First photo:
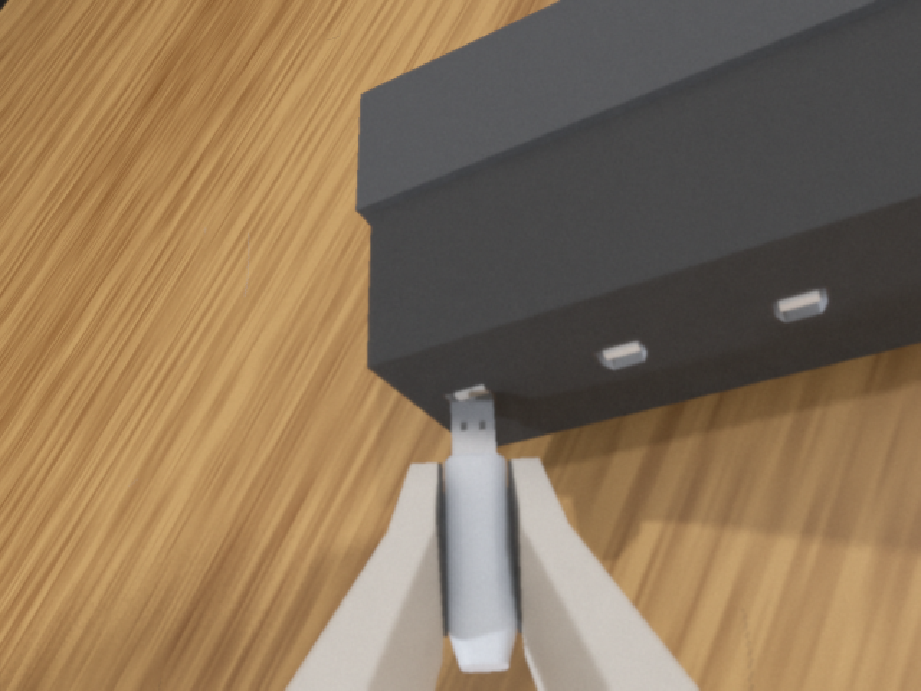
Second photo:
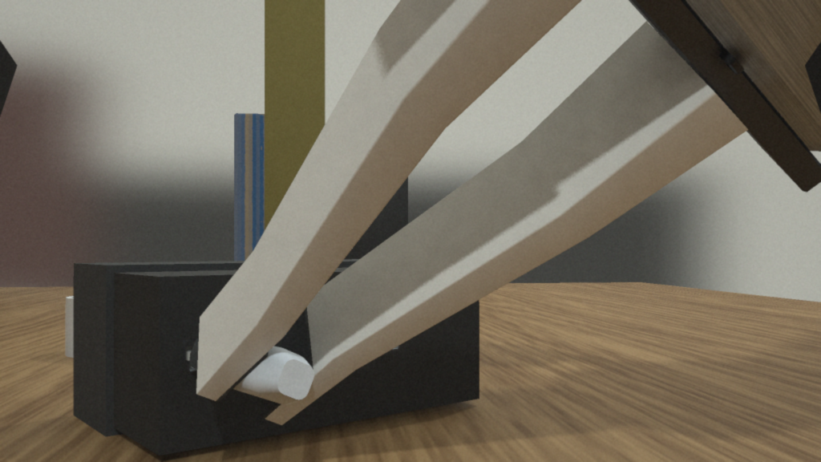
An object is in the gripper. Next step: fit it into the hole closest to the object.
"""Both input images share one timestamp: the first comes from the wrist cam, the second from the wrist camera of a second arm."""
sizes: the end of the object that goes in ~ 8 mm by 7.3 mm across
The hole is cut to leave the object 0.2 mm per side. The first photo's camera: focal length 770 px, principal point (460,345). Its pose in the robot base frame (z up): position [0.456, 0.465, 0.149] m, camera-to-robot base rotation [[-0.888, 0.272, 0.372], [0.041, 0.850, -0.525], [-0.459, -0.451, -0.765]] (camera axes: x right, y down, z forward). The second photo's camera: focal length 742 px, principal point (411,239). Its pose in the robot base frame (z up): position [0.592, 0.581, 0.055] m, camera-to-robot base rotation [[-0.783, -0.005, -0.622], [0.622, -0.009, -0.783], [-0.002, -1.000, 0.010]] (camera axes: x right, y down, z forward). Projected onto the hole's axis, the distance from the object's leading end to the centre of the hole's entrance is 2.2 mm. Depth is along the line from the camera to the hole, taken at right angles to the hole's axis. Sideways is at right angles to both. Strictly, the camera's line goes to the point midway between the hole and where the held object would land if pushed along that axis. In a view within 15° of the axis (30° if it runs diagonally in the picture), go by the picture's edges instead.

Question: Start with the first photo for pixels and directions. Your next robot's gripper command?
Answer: Twist the object 25.4 degrees counterclockwise, as seen from its rear end. Then slide it straight in.
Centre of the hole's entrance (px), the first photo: (471,398)
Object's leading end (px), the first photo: (472,408)
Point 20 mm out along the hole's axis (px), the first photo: (477,494)
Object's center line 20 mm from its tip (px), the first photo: (476,505)
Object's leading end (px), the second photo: (204,356)
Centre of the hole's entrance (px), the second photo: (200,355)
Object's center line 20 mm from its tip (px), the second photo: (238,365)
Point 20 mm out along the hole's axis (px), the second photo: (234,364)
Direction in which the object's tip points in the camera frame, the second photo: [-0.62, 0.02, 0.78]
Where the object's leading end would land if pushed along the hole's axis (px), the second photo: (200,355)
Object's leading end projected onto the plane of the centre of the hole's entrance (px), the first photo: (471,398)
